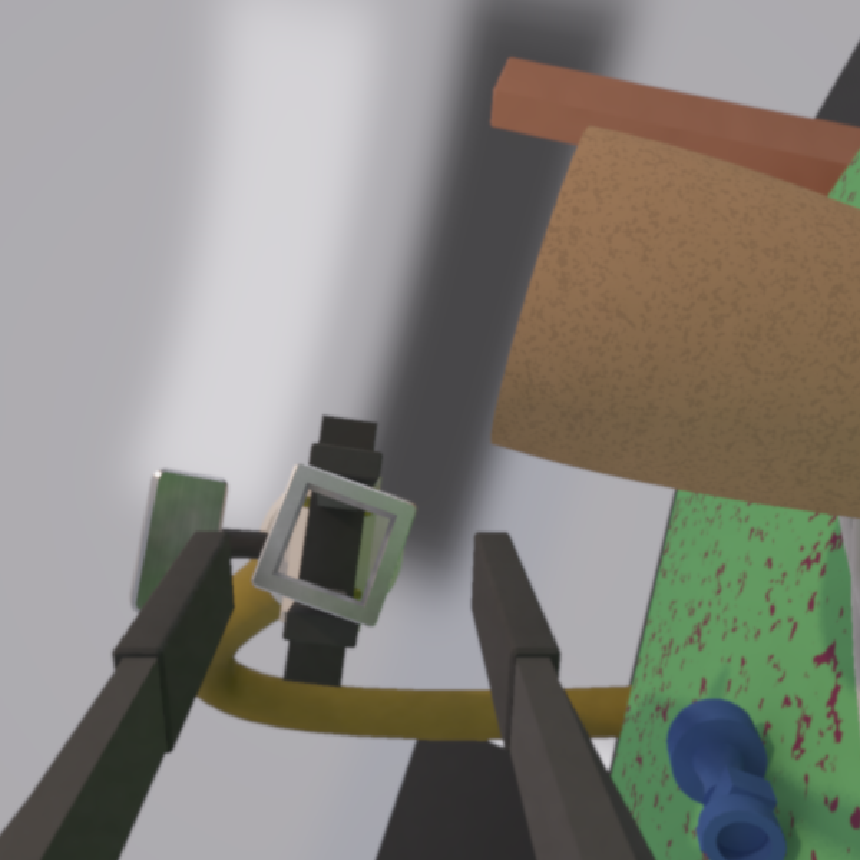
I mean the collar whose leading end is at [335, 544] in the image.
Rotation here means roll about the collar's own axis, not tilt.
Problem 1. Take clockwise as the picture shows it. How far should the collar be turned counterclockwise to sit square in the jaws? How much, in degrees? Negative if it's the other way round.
12
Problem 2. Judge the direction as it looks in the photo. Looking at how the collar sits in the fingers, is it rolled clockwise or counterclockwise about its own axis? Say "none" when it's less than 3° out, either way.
clockwise
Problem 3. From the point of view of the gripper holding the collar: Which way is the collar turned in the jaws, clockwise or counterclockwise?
counterclockwise
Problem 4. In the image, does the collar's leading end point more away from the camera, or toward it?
toward
